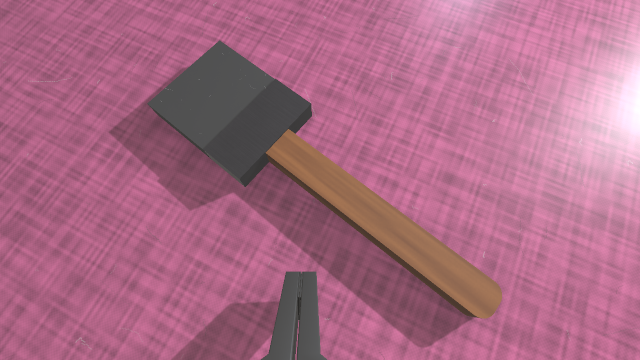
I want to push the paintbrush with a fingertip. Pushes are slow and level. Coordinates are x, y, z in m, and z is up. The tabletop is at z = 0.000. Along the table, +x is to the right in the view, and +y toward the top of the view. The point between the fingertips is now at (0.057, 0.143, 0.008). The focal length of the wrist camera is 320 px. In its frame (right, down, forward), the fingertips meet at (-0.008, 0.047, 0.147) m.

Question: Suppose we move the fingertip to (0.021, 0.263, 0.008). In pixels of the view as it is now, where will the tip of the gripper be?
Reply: (243, 68)

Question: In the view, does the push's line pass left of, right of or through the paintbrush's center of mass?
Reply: Left of it

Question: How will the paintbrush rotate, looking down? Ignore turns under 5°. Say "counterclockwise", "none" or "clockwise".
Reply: clockwise

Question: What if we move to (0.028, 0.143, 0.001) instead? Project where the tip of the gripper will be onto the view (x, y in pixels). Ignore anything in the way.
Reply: (242, 283)

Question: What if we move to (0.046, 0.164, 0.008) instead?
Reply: (277, 237)
